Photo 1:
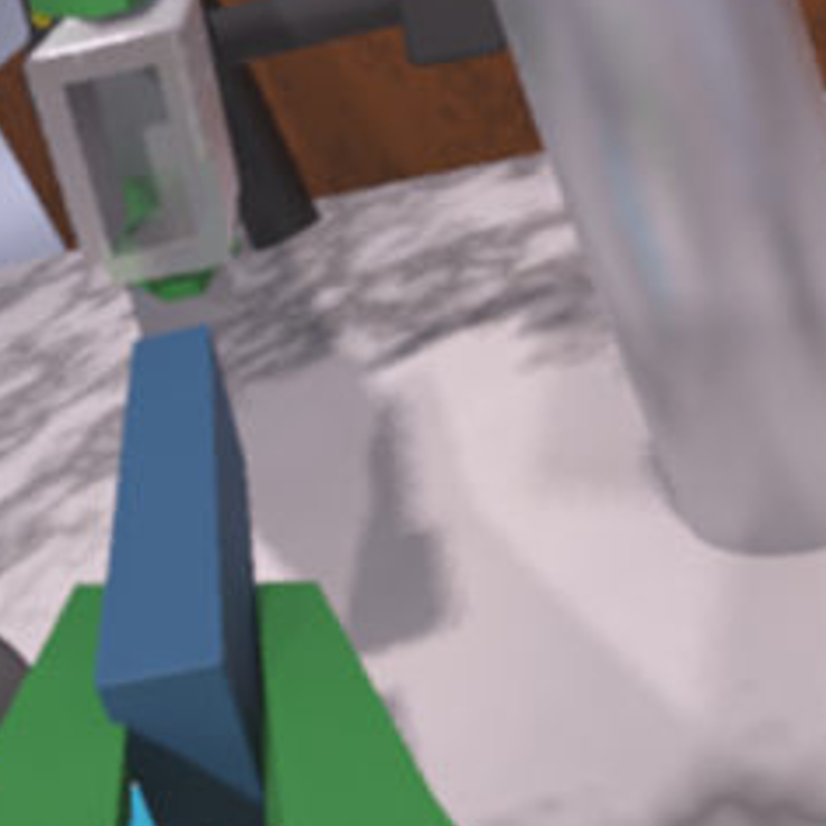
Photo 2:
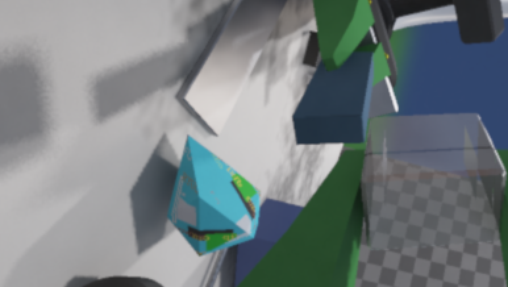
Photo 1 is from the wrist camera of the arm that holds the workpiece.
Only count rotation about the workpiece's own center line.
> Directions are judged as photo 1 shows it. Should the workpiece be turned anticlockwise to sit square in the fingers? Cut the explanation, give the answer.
No

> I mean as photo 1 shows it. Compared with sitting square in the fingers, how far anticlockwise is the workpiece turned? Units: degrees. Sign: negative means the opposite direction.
+14.1

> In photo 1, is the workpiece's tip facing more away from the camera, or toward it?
Away

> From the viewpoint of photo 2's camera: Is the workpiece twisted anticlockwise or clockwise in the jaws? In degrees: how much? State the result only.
Clockwise, 14.1°

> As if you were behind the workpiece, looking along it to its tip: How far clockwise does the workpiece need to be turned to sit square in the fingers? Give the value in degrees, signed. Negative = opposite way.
+14.1
